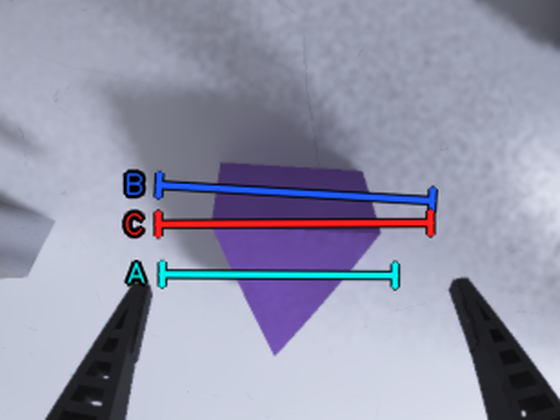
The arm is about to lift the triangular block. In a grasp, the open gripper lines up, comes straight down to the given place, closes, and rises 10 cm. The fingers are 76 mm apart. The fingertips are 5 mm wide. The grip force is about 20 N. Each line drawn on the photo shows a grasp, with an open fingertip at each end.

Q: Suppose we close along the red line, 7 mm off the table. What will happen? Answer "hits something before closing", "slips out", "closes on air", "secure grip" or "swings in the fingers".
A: secure grip
